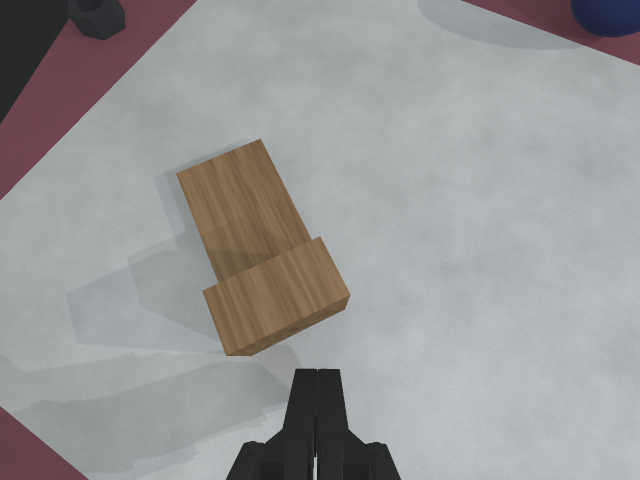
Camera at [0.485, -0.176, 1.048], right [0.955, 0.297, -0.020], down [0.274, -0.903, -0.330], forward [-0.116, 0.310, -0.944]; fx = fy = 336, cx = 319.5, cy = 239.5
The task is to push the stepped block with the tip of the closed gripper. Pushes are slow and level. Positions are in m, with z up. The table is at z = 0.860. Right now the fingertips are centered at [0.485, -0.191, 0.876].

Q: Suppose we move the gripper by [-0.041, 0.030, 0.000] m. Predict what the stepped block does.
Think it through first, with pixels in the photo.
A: The push goes from [317, 387] to [259, 300].
In the photo, it goes mostly up.
The center of mass is at [267, 265].
The push's line passes left of the center of mass.
Pushing up, left of the center of mass, turns it clockwise.
Answer: It slides, and turns clockwise by about 20° (seen from above).

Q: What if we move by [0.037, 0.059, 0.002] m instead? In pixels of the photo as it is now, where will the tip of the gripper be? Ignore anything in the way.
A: [422, 291]

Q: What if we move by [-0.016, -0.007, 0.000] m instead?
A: [281, 392]
